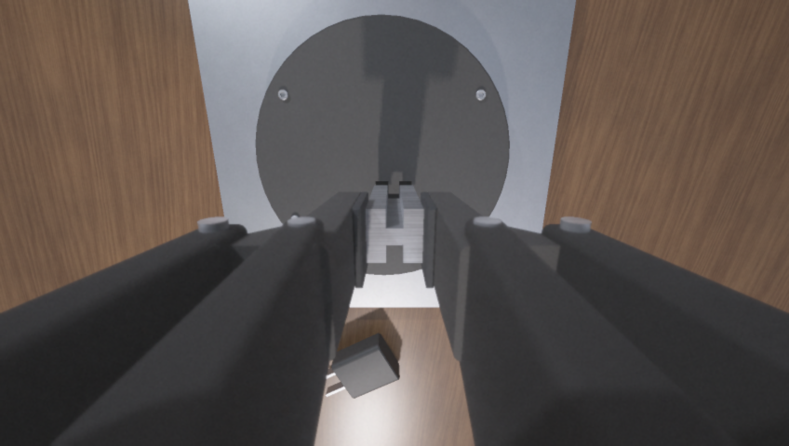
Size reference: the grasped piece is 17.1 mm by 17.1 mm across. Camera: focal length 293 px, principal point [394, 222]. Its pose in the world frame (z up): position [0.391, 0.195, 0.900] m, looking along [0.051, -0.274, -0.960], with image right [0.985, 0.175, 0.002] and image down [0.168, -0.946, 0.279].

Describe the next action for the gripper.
It's lined up and straight, so guide it straight in.

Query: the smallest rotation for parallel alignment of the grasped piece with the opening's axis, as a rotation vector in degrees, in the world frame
[0, 0, 0]

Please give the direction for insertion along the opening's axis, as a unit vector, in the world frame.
[0.00, 0.00, -1.00]

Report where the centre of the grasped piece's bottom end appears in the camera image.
[393, 204]

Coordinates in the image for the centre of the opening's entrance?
[393, 199]

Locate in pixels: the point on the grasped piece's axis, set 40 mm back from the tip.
[394, 231]

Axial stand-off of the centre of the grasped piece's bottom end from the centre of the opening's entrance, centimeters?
Hard to tell from nearly end-on: about 0.80 to 2.30 cm. A side view would settle it.

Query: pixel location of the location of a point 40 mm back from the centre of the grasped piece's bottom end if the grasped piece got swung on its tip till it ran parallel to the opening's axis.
[393, 231]

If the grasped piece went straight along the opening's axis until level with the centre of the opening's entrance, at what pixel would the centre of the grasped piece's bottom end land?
[393, 199]

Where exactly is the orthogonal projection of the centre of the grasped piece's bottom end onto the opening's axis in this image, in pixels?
[393, 204]
